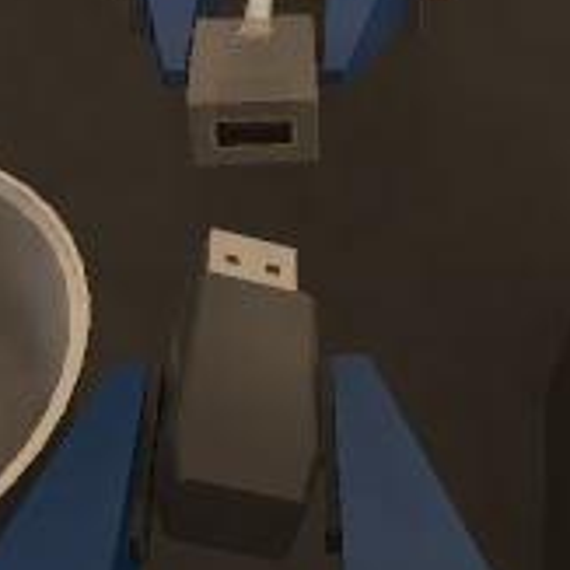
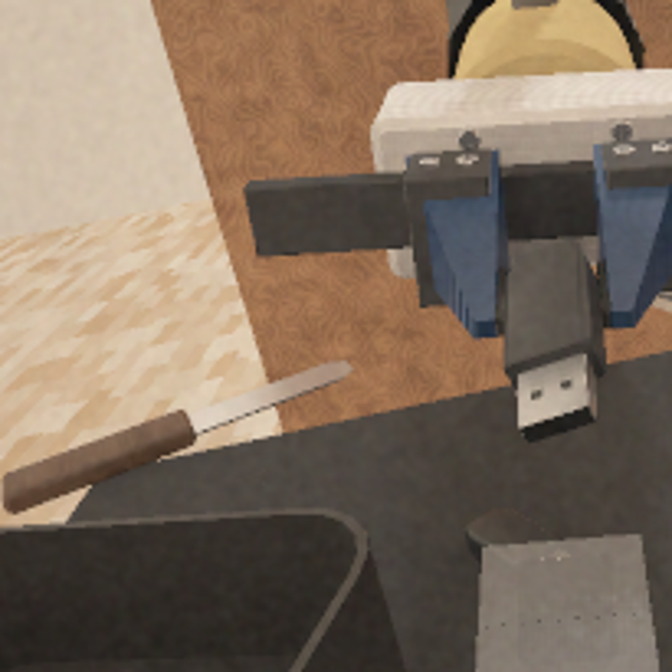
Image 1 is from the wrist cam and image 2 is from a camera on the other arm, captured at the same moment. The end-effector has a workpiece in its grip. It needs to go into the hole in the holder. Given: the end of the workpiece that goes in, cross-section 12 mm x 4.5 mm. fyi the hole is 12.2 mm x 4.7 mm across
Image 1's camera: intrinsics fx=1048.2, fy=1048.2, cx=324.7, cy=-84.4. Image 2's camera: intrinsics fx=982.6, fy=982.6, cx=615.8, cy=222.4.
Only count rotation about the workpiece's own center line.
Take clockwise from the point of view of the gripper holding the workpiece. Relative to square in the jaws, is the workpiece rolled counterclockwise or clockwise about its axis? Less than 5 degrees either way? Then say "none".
clockwise

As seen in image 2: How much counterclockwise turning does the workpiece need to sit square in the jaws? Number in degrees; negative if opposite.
-19

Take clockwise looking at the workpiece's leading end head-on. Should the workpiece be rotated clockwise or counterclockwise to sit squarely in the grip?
clockwise

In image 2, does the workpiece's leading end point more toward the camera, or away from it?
toward

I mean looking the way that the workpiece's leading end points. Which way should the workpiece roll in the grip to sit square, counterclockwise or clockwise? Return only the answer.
counterclockwise
